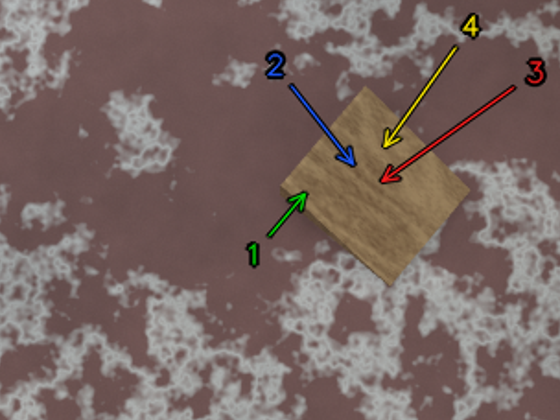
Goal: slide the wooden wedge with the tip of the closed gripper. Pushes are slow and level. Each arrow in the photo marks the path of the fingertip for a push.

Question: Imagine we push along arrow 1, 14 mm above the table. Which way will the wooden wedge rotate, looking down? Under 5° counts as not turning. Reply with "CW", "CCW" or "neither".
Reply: CW
